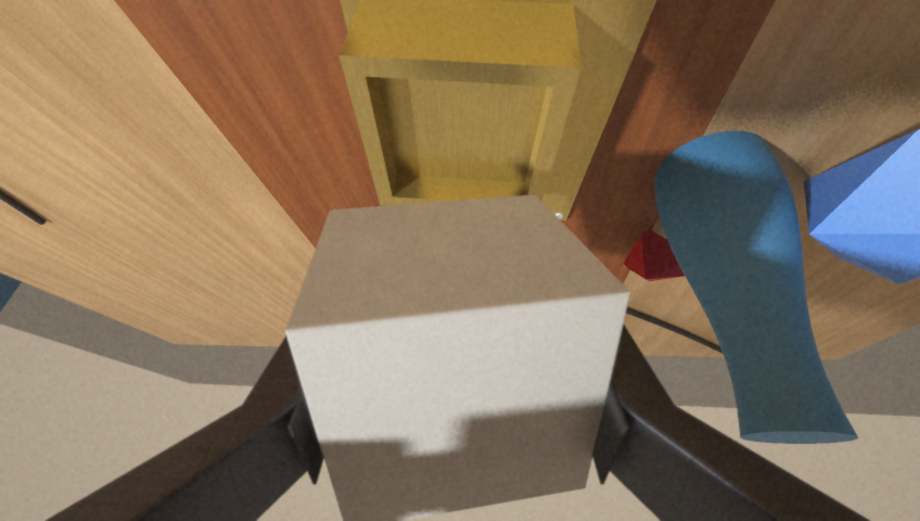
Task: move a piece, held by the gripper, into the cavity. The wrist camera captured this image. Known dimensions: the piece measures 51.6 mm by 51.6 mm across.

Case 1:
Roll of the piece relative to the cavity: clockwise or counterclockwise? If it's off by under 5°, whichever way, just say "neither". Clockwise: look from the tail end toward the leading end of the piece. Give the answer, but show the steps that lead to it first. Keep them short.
Across its leading end, its midline runs from (347, 297) to (528, 279)
Matched to the cavity, that would run from (347, 297) to (528, 279)
So it's rolled about 0°
Final answer: neither
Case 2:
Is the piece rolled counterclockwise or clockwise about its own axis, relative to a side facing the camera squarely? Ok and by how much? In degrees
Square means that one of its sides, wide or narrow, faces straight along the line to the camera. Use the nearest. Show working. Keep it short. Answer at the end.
Across its leading end, its midline runs from (347, 297) to (528, 279)
Square to the camera, that would run from (349, 307) to (528, 269)
So it's rolled about 7° clockwise
Final answer: Clockwise, 7°
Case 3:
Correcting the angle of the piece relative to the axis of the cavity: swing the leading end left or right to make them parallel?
Right
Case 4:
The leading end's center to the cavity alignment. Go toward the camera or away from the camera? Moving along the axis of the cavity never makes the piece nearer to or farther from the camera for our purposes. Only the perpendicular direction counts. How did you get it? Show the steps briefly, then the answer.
Leading end at (440, 288), cavity at (458, 151)
Gap along the axis ≈ 49.4 mm
Pushed straight in, it lands at (455, 160)
Its miss has a component of 8.6 px away from the camera
Scale that way ≈ 2.13 px/mm
Offset = 8.6 / 2.13 = 4.0 mm
Final answer: Toward
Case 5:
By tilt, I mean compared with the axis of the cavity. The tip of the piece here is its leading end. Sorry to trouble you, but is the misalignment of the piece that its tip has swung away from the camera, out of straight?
Yes
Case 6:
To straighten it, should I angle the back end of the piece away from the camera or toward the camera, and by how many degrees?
Away from the camera, 32 degrees
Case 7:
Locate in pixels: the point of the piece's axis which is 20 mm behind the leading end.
(449, 333)
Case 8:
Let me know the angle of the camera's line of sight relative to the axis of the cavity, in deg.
45°
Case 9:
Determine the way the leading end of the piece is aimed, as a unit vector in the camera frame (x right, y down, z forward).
[-0.15, -0.48, 0.87]
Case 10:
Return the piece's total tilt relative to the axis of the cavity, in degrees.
34°
